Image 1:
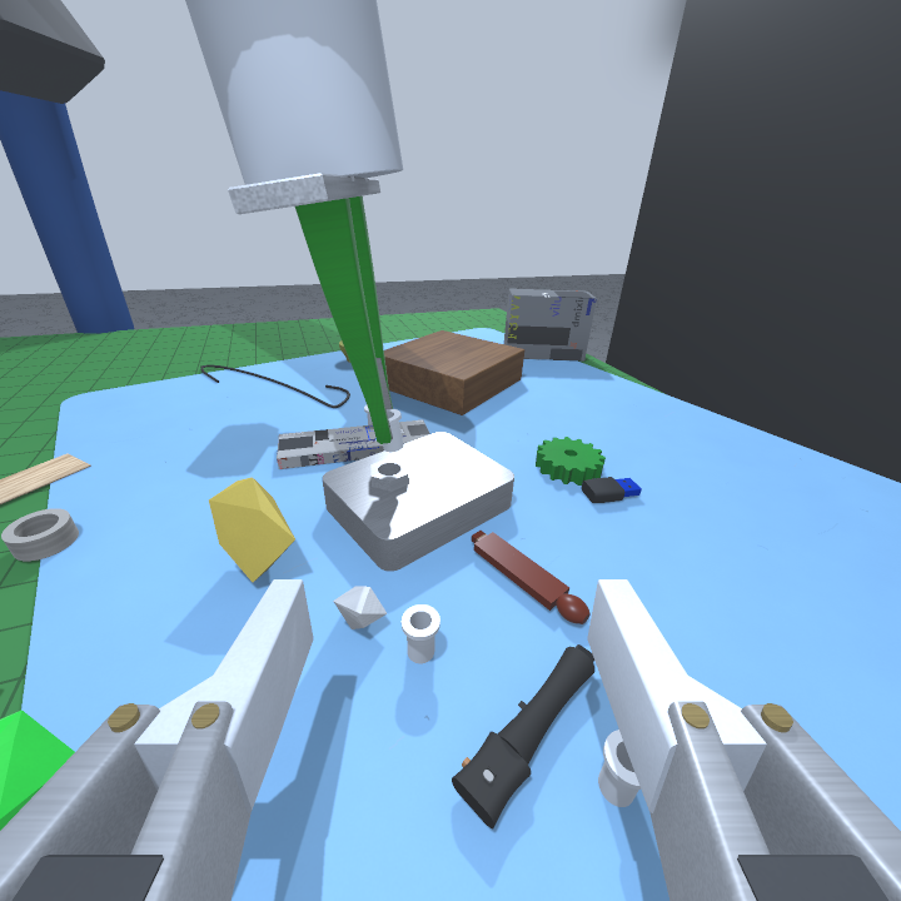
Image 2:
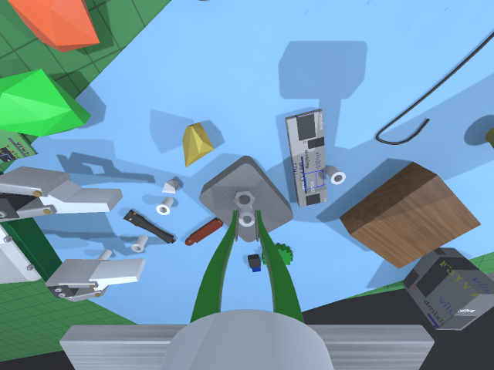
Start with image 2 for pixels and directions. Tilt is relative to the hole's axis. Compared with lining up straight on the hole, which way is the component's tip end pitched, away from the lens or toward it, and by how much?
Away from the lens, 9.3°
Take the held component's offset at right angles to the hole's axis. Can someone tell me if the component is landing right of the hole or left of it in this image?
It's landing right of it.
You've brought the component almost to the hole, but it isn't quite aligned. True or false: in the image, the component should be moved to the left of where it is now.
True
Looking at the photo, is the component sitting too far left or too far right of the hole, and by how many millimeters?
Too far right, 2.5 mm
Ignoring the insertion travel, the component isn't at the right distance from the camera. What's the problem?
It's too far from the camera.
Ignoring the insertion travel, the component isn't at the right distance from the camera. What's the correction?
Bring it closer to the camera.
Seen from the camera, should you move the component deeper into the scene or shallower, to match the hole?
Shallower
